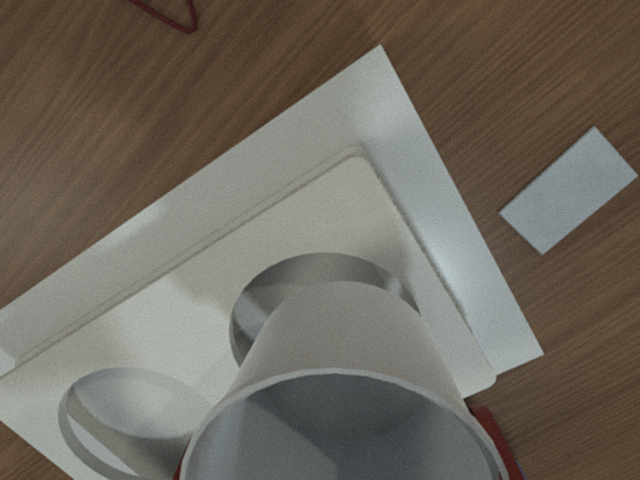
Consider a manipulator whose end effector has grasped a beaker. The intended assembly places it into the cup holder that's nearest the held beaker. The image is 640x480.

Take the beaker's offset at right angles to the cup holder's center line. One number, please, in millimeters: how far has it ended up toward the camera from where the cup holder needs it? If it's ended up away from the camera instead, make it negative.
+1.0 mm
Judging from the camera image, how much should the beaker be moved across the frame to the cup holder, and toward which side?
6.2 mm toward the left
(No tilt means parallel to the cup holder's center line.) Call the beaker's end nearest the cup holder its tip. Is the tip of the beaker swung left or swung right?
It's swung right.
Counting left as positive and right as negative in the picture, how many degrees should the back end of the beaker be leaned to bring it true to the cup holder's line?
-3°
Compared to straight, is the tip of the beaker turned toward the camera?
No
